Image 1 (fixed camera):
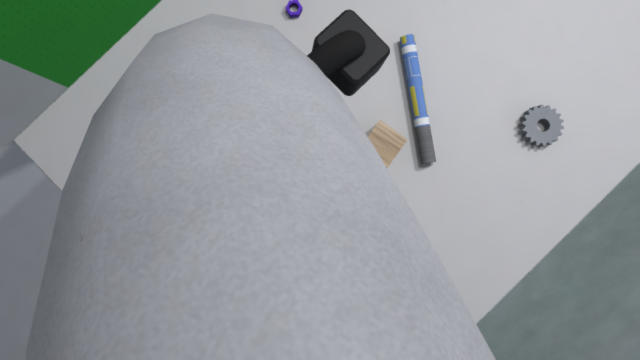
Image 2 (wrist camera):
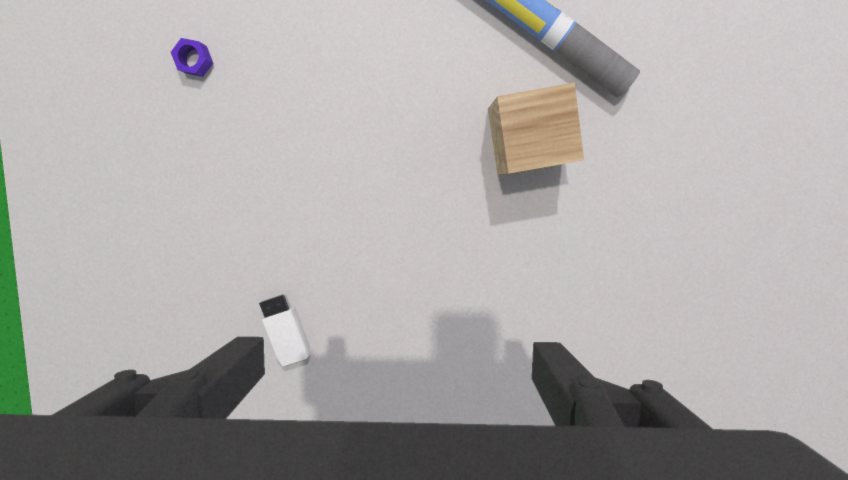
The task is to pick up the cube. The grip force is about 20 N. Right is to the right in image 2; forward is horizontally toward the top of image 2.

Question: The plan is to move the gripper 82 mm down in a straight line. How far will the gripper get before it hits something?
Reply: All the way
